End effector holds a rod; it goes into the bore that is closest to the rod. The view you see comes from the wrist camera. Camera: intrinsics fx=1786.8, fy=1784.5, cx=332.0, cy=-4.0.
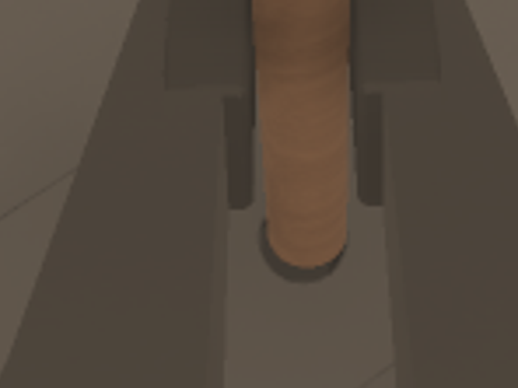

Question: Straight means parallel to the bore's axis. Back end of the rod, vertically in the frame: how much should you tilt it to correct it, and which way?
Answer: 16°, down
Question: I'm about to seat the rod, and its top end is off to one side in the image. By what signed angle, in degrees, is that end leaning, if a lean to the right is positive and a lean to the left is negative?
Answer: -7°
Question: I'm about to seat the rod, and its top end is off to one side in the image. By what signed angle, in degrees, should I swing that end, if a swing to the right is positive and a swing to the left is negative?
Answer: 7°
